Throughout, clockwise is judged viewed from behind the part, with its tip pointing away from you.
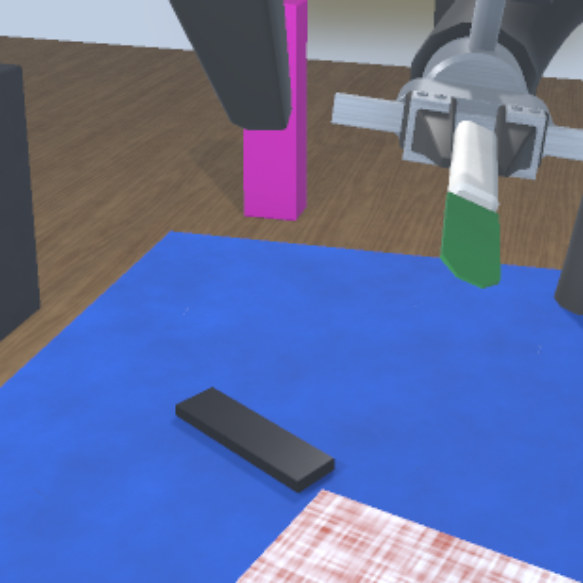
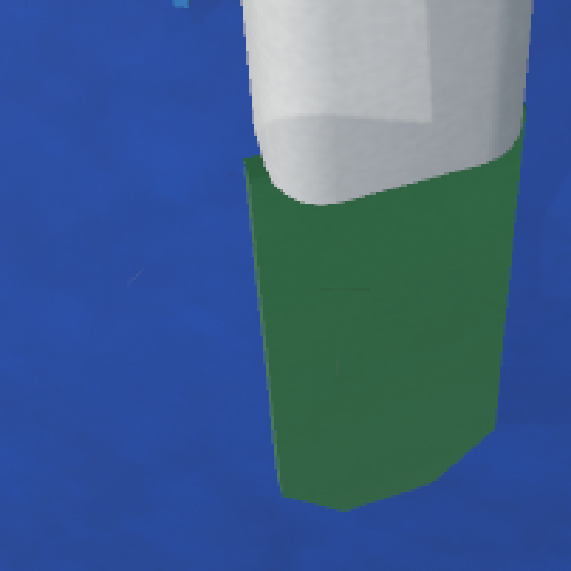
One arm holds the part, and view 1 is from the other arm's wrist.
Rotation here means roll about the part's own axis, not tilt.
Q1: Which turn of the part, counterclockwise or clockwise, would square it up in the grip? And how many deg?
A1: Clockwise, 17.2 degrees
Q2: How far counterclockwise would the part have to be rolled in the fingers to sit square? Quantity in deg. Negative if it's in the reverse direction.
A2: -17.2
